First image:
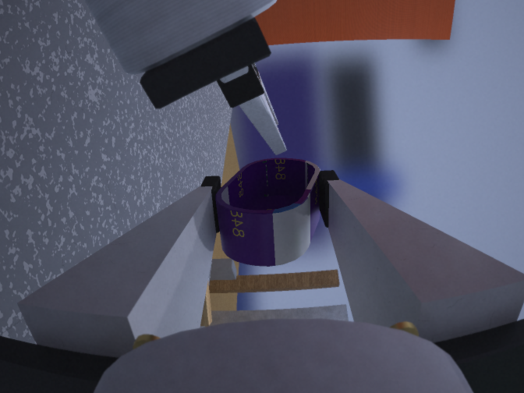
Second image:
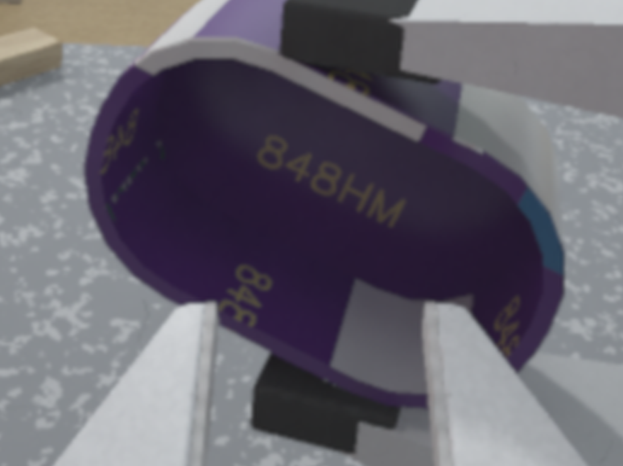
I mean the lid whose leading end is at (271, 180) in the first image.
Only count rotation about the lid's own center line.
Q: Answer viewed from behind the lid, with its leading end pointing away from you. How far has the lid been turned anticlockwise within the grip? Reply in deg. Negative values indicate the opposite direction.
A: 18.6

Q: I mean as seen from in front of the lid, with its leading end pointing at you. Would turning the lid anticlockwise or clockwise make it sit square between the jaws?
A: Anticlockwise

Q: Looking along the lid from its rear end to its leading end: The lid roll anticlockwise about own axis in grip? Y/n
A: Yes
